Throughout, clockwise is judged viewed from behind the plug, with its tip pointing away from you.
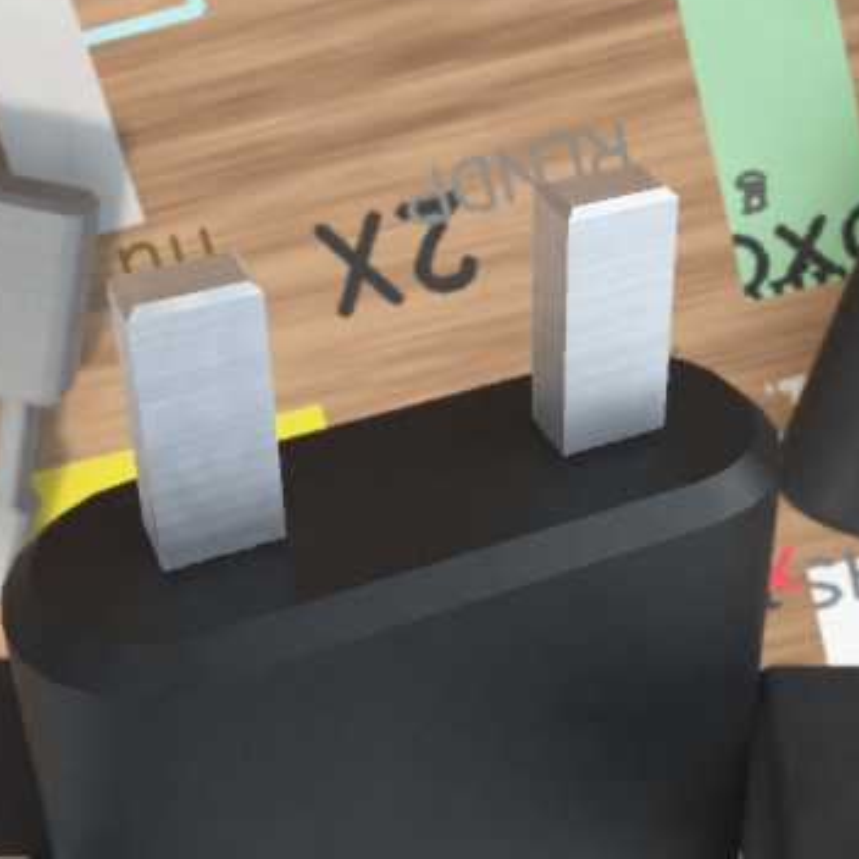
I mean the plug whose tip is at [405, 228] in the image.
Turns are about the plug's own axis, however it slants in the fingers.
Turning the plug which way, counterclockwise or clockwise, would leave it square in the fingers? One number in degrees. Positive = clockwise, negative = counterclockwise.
-26.1
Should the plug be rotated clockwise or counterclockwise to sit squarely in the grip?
counterclockwise
